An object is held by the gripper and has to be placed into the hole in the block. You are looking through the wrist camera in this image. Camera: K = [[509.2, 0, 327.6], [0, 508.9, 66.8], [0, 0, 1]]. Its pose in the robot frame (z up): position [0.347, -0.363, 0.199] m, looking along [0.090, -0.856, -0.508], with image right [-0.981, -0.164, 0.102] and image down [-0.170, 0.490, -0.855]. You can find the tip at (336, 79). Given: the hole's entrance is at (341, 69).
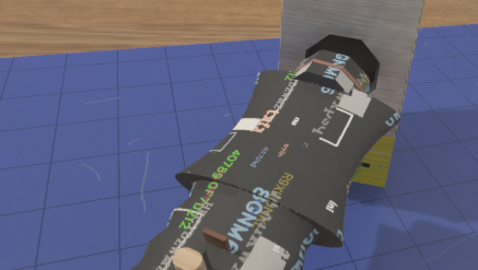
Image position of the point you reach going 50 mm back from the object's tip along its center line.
(259, 200)
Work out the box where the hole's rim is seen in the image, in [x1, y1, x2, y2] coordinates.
[306, 38, 376, 99]
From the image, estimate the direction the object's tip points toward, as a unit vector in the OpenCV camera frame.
[0.41, -0.61, 0.68]
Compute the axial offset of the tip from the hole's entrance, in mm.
11.7 mm
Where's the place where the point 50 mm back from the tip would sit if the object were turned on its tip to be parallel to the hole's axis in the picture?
(305, 185)
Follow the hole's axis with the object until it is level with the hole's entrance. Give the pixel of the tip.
(341, 61)
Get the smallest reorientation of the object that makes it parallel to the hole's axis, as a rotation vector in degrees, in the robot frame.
[13, 0, 14]
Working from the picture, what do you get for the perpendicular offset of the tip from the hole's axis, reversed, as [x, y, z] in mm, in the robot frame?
[-0.1, 0.0, -3.2]
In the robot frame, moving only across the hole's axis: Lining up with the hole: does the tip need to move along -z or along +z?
-z
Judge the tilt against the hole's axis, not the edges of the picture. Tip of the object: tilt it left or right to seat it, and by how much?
Left by 12°
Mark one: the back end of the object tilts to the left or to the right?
left
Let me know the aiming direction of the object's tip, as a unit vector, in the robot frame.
[-0.24, -0.95, 0.22]
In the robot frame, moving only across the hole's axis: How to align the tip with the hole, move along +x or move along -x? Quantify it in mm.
-x, 0.1 mm
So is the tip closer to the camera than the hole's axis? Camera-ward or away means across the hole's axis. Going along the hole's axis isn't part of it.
yes
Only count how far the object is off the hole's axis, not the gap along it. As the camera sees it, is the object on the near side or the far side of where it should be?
the near side
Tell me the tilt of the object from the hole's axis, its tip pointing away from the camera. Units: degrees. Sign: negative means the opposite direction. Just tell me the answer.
-15
